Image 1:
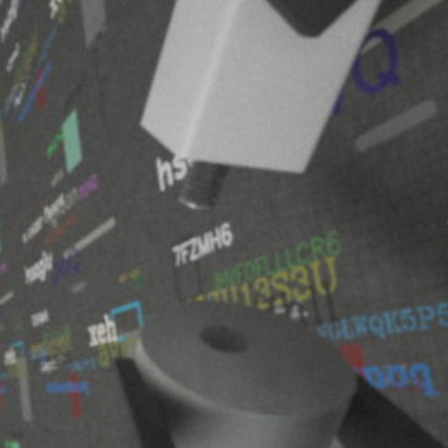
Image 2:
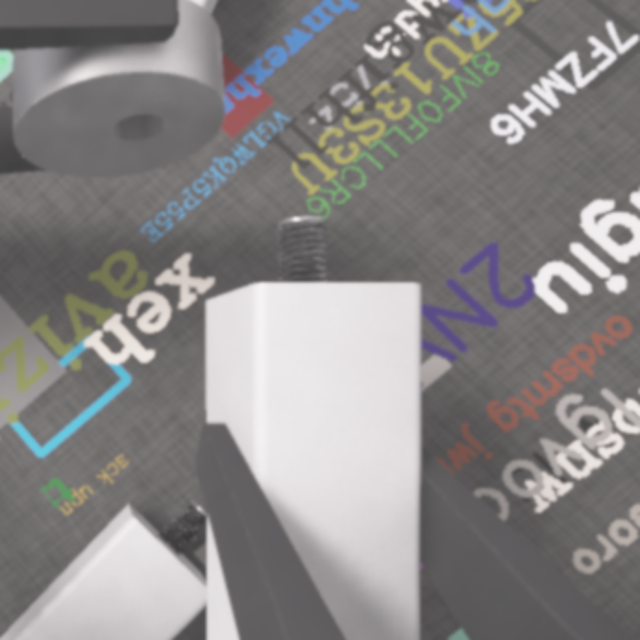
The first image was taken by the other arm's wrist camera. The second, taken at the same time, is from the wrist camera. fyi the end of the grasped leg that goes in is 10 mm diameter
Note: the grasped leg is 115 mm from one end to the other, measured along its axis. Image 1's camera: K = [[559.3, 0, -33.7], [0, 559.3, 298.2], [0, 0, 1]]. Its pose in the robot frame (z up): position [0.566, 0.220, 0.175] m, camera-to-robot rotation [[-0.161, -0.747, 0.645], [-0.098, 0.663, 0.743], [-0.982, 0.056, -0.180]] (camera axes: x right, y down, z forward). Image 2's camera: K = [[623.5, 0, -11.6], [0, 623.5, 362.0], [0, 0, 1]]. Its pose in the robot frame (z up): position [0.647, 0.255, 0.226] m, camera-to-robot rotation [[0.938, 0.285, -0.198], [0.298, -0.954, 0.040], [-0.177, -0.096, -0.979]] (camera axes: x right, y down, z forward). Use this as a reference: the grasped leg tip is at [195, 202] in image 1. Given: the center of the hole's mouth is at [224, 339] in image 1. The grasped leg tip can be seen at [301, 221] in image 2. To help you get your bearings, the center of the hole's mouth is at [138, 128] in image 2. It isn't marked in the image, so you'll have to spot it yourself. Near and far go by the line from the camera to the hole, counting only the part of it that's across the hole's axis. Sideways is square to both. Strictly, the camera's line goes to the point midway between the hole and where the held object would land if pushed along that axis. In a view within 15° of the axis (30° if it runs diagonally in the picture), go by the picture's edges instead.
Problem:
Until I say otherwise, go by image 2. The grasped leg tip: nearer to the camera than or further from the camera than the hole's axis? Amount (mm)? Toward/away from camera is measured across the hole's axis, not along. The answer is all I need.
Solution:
Further, 14.1 mm
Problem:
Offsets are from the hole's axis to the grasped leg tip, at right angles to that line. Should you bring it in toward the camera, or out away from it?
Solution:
In toward the camera
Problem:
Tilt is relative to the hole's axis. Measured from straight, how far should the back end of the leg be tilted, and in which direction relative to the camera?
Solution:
7°, toward the camera
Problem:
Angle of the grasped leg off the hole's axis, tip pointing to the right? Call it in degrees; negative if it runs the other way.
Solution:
4
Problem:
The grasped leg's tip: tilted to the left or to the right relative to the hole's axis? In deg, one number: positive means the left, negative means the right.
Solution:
-4
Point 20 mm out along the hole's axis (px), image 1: [245, 264]
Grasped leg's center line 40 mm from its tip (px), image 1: [253, 45]
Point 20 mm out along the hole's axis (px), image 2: [142, 214]
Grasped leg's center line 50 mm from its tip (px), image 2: [301, 451]
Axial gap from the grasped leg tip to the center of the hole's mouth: 21.3 mm
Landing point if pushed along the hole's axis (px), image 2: [293, 130]
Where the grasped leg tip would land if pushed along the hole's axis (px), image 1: [181, 271]
